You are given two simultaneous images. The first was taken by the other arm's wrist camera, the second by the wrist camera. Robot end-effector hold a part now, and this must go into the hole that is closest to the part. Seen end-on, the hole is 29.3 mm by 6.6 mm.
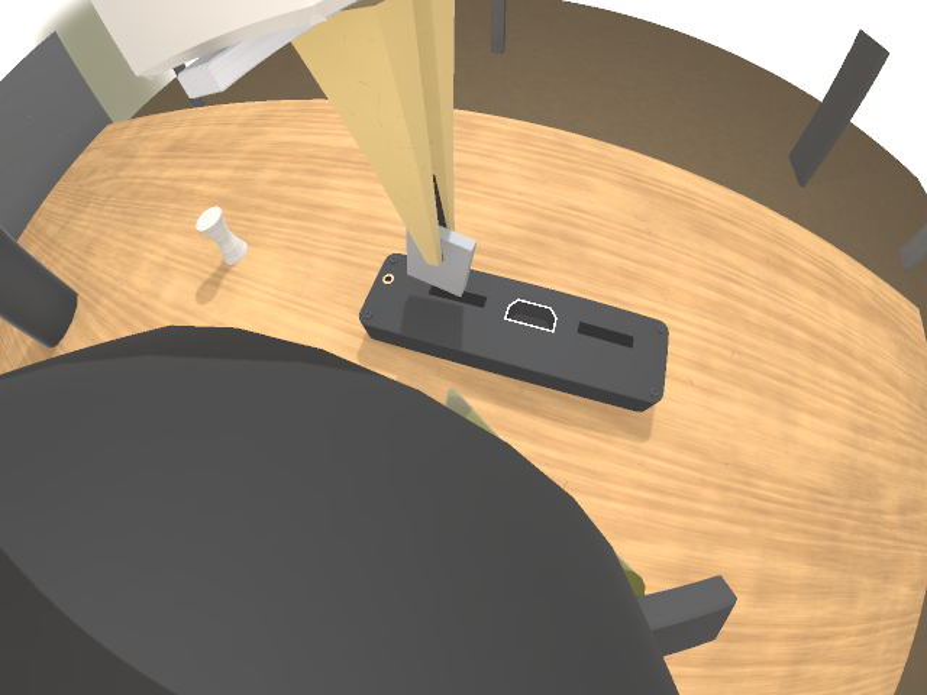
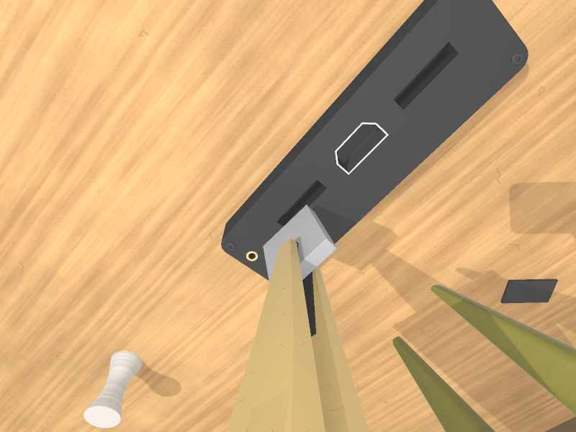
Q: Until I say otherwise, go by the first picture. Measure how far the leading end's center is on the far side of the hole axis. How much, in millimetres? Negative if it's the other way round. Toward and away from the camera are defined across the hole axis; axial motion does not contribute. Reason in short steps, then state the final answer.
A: The first picture: leading end at [436, 281], hole at [457, 295]
The second picture: leading end at [288, 229], hole at [301, 205]
Let g be the gap along the axis, d the offset away from the first picture's camera, and s the offset to the right in the first picture
s ≈ -9.3 mm
In the first picture it looks 8.0 mm out along the axis: 0.52 g + 0.85 d + 0.04 s = 8.0
In the second picture it looks 10.3 mm out along the axis: 0.44 g - 0.38 d - 0.81 s = 10.3
Solving: g = 9.7 mm, d = 3.9 mm
Answer: 3.9
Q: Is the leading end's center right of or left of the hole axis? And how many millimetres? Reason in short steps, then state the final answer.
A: Leading end at [436, 281], hole at [457, 295]
Gap along the axis ≈ 9.5 mm
Pushed straight in, it lands at [438, 291]
Its miss has a component of 18.5 px left
Scale that way ≈ 1.98 px/mm
Offset = 18.5 / 1.98 = 9.3 mm
Answer: left, 9.3 mm
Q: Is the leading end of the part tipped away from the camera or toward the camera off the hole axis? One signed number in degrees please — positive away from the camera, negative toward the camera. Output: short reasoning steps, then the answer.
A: If it were straight, the part would be seen about 34° from end-on
It's seen about 31° from end-on
Its tail end leans 34 - 31 = 3° toward the camera, so its leading end points away from the camera
Answer: 3
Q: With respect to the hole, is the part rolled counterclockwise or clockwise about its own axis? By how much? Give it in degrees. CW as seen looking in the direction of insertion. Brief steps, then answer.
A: Across its leading end, its midline runs from [410, 270] to [463, 292]
Matched to the hole, that would run from [408, 272] to [464, 290]
So it's rolled about 6° clockwise
Answer: clockwise, 6 deg
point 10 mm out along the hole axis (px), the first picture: [456, 284]
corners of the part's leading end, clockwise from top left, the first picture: [412, 265], [465, 287], [460, 297], [407, 274]
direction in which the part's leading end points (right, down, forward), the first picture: [-0.11, 0.35, 0.93]
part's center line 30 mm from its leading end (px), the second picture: [299, 258]
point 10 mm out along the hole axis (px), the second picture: [302, 214]
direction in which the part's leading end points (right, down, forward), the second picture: [-0.14, -0.35, 0.93]
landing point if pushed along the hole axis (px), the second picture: [288, 219]
